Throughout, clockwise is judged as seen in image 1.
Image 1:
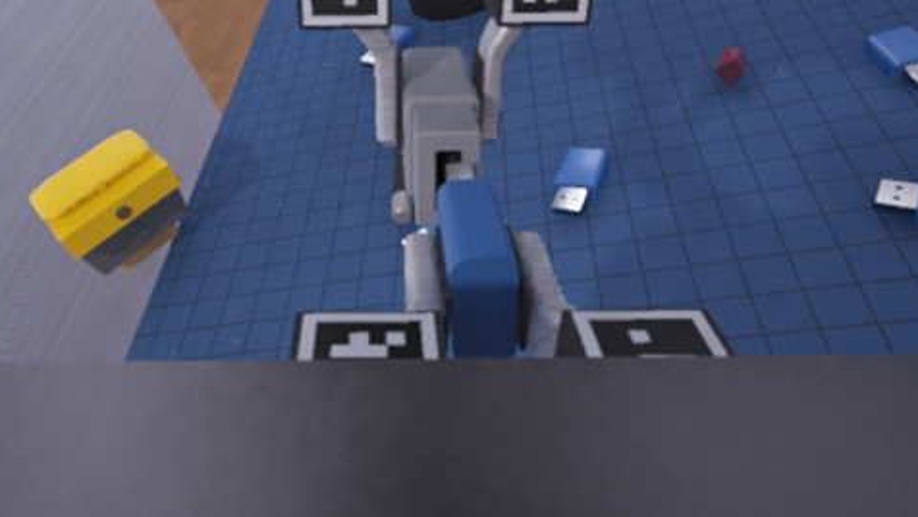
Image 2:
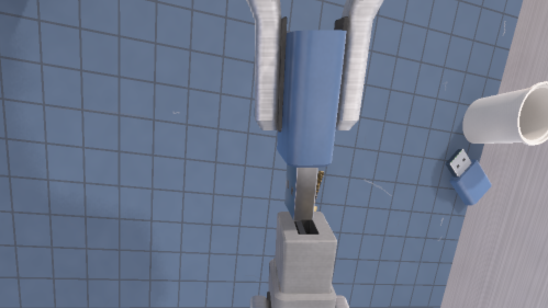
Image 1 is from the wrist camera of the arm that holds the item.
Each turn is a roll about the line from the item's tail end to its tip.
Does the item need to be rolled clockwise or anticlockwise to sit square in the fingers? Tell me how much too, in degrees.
Clockwise, 5 degrees
